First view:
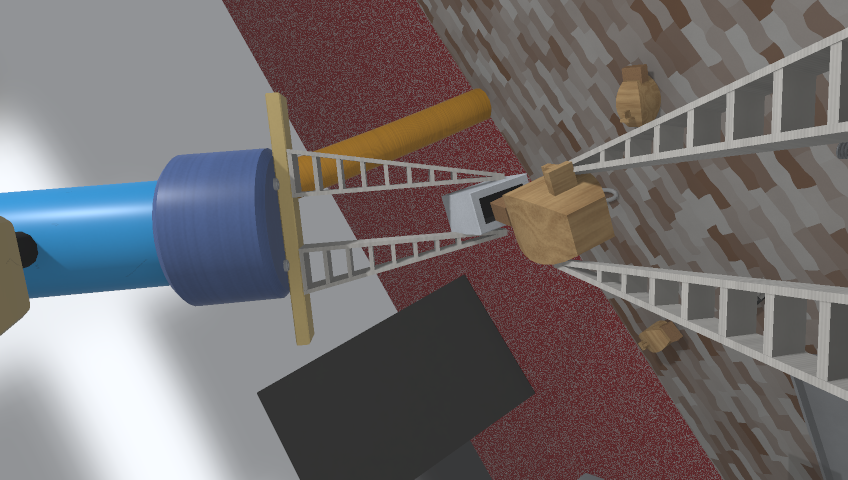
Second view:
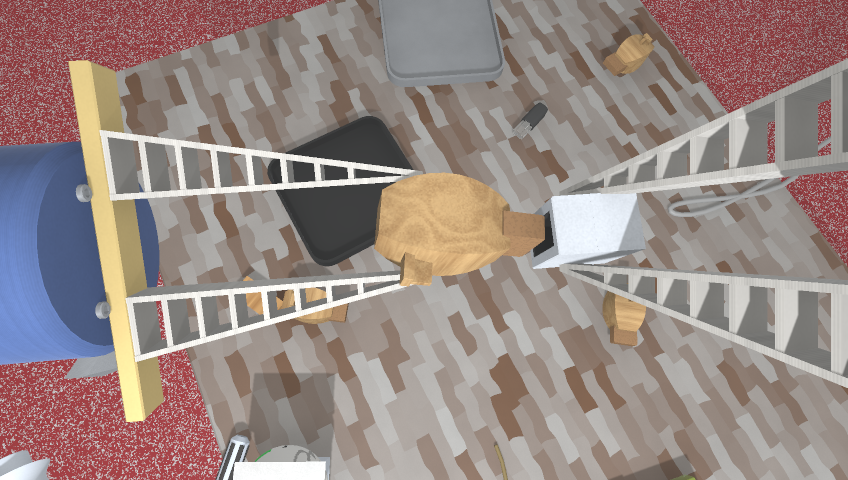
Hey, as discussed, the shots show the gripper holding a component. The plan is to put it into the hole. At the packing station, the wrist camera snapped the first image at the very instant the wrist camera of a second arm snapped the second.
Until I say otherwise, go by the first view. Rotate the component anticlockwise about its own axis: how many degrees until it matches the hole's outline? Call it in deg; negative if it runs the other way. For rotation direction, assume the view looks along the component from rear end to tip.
-7
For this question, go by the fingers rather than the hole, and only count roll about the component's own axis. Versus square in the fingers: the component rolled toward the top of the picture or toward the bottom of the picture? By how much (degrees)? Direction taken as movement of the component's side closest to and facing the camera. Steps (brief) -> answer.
Across its tip, its midline runs from (509,193) to (514,210)
Square in the fingers, that would run from (512,192) to (510,210)
So it's rolled about 26° toward the bottom of the picture
=> Down, 26°
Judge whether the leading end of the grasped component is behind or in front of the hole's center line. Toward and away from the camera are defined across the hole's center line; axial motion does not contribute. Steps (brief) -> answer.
The first view: tip at (511,201), hole at (504,203)
The second view: tip at (532,237), hole at (541,235)
Let g be the gap along the axis, d the offset away from the first view's camera, and s the offset downward in the first view
s ≈ -0.5 mm
In the first view it looks 3.1 mm out along the axis: 0.55 g + 0.84 d = 3.1
In the second view it looks 2.7 mm out along the axis: 0.95 g + 0.3 d - 0.02 s = 2.7
Solving: g = 2.1 mm, d = 2.3 mm
=> Behind
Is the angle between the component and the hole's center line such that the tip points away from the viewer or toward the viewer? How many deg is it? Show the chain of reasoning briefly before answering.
Tip at (511,201)
50 mm back along its center line: (588,225)
If it were straight, that would be at (601,195)
The difference has a component of 11.6 px toward the viewer
At about 2.43 px/mm, that's 11.6 / 2.43 = 4.8 mm
Its rear end leans asin(4.8 / 50) = 6° that way, so its tip points away from the viewer
=> Away, 6°
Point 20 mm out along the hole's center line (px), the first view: (533,201)
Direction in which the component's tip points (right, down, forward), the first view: [-0.31, -0.22, 0.92]
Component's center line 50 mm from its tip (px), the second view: (382,220)
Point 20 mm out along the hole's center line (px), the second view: (480,240)
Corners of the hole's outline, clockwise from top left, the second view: (530,227), (549,211), (553,245), (534,256)
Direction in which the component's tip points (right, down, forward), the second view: [0.98, 0.10, 0.16]
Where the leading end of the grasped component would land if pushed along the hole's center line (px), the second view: (539,236)
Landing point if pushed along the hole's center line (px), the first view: (509,201)
